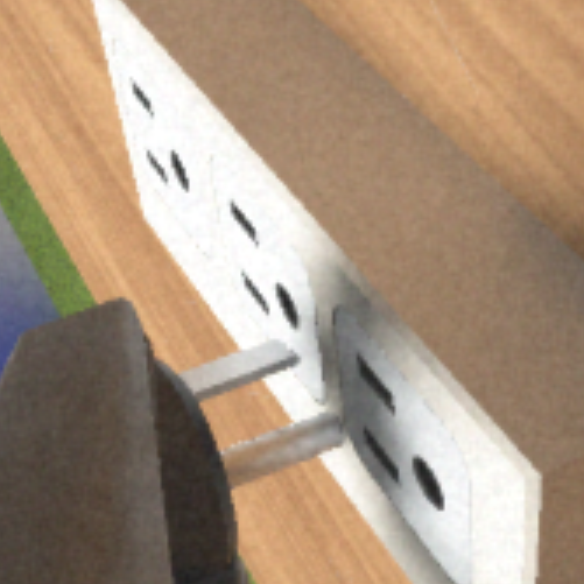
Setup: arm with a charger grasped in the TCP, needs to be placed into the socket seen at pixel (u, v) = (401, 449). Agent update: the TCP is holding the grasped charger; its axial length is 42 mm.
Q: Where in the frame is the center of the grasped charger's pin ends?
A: [316, 409]
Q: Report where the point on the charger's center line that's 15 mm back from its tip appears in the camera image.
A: [206, 451]
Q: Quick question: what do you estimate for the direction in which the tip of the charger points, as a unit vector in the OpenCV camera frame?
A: [0.93, -0.35, 0.15]
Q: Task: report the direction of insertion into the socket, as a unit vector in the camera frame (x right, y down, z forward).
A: [0.91, -0.41, 0.10]
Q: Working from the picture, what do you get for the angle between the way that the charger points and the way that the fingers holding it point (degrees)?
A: 72
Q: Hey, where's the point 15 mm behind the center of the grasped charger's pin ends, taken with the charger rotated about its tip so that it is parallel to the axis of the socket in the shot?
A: [207, 458]
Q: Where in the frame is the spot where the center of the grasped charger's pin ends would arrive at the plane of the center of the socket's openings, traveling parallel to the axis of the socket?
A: [339, 398]
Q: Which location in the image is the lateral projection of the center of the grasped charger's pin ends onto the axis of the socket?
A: [375, 460]
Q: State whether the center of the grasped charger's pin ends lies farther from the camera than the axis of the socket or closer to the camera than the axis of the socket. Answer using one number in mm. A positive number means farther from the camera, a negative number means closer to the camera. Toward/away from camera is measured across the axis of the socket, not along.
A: +13.9
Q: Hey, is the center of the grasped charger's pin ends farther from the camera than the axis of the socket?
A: yes
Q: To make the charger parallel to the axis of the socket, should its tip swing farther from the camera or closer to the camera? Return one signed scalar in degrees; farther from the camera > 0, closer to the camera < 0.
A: -3
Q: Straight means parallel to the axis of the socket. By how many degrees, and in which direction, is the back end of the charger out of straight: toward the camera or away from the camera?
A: 3°, toward the camera
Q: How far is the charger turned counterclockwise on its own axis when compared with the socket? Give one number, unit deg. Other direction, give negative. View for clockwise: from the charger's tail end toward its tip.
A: +18
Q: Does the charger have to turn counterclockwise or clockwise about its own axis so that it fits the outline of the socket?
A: clockwise
